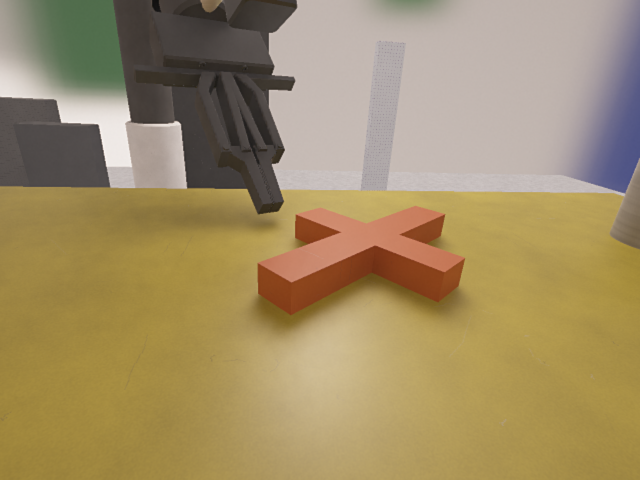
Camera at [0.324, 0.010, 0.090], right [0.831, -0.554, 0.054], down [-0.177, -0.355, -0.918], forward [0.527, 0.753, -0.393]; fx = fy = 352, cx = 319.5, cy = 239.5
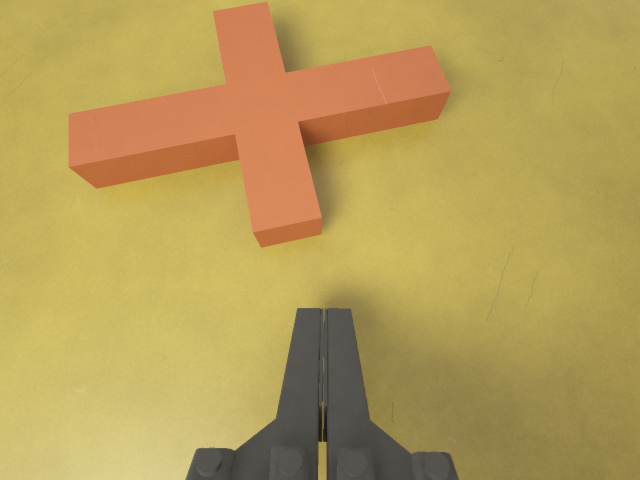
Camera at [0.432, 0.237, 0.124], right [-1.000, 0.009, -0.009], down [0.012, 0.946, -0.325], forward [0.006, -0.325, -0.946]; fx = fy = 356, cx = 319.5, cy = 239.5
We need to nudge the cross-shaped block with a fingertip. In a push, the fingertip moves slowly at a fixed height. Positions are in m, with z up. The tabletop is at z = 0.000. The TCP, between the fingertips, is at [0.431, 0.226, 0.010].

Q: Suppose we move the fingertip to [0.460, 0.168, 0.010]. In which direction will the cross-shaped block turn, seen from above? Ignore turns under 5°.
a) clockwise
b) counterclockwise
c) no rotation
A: a
